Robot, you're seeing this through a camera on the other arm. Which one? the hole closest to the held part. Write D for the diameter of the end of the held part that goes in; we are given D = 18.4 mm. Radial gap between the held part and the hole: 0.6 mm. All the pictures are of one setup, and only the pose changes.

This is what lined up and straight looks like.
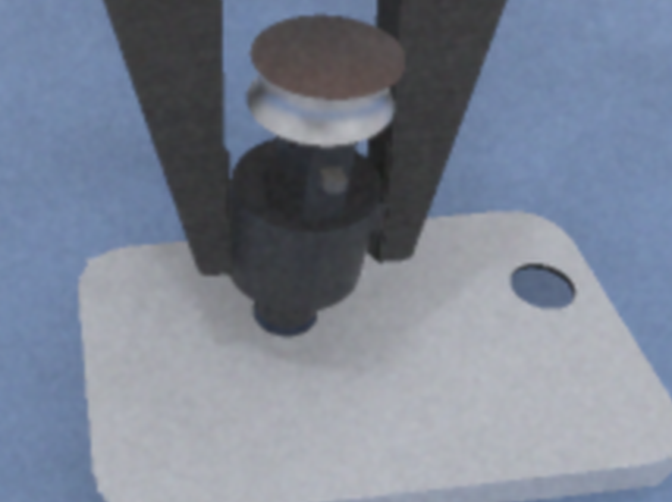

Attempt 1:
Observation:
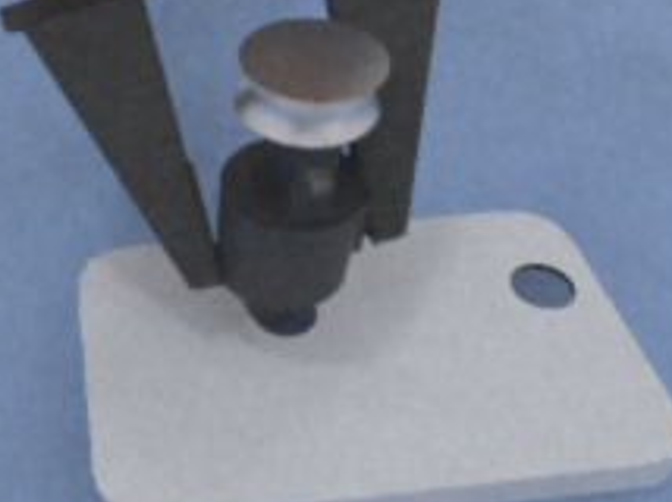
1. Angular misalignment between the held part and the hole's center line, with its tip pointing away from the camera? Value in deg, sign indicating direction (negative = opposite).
0

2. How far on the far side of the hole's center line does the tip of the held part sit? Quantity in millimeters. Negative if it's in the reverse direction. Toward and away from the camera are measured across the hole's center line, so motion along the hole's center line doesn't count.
2.1

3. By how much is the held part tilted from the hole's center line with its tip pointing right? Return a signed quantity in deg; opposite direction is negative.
-1

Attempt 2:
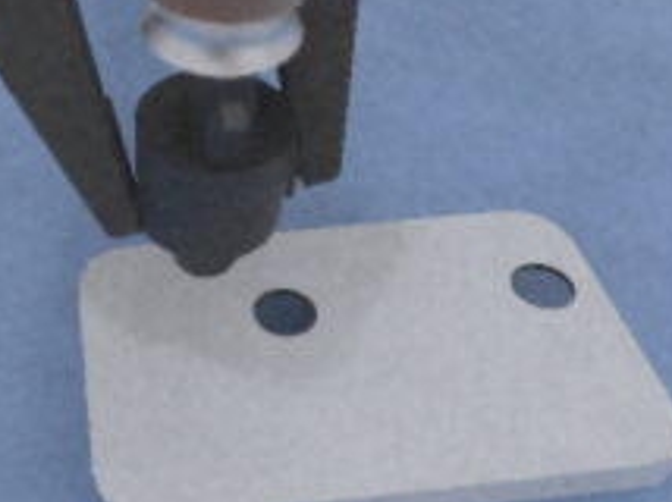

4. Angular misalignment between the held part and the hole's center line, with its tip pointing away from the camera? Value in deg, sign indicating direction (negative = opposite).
4

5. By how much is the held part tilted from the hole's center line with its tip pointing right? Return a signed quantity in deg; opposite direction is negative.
-2

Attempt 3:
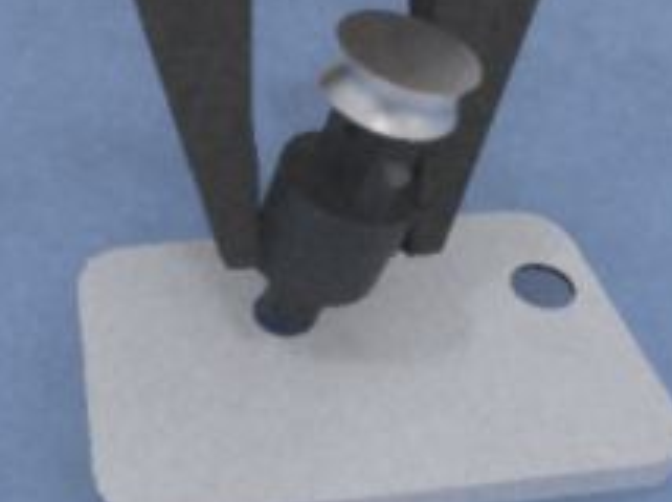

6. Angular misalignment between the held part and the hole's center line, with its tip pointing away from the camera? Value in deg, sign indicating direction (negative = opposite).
-4

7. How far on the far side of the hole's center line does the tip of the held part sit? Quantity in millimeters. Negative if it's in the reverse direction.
1.6

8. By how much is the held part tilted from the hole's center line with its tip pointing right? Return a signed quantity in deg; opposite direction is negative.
-11

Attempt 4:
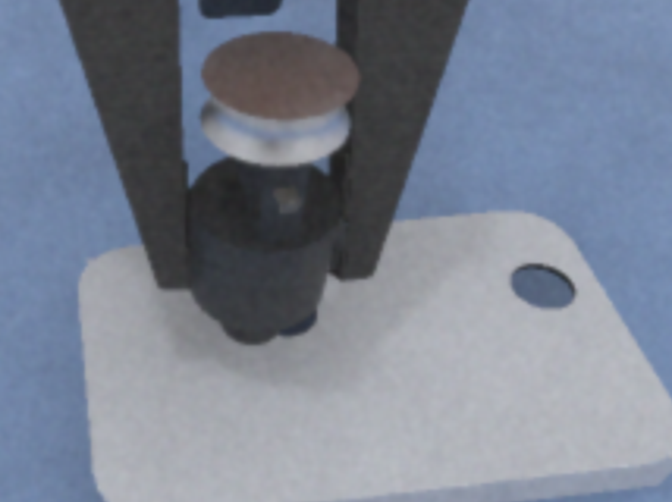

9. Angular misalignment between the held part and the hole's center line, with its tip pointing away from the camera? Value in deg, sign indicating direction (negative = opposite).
0

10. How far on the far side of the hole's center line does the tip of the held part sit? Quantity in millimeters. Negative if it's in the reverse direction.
-8.1

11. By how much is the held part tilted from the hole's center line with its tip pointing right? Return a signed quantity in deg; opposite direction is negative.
0

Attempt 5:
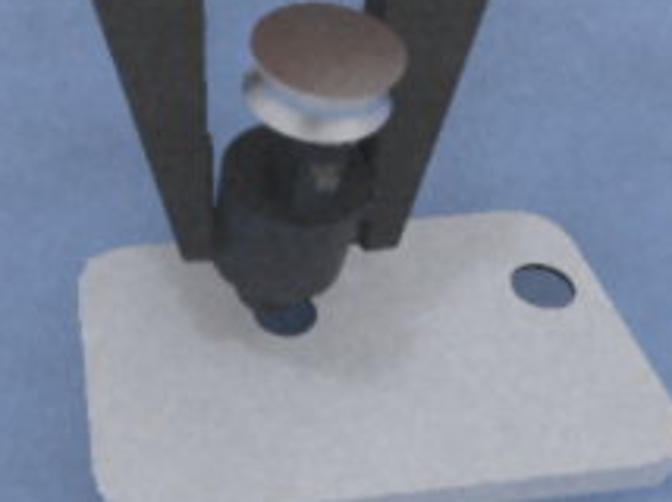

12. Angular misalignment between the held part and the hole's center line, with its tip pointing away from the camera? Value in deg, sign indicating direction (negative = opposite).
3

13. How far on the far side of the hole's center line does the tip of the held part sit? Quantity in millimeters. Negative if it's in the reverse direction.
1.4

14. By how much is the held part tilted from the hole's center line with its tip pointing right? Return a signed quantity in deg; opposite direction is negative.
-5

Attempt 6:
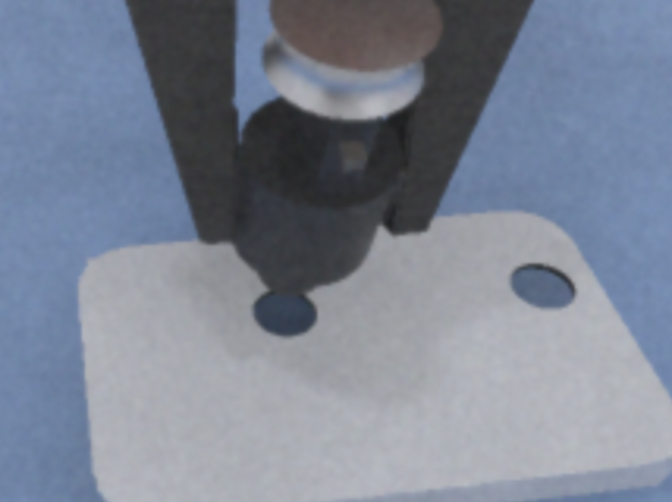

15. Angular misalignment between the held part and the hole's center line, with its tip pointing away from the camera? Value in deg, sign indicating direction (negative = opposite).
6

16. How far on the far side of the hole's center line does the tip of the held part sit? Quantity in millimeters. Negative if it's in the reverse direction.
-1.6

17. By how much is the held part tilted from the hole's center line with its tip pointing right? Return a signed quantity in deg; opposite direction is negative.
-3

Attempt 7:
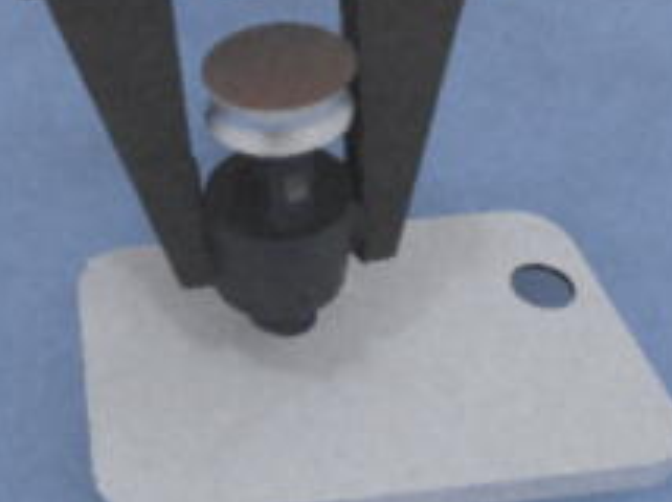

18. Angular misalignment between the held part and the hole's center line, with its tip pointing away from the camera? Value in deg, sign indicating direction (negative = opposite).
1

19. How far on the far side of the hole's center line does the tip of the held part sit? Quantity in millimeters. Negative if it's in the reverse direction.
-2.4

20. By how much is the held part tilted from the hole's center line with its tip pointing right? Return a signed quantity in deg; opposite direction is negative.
6
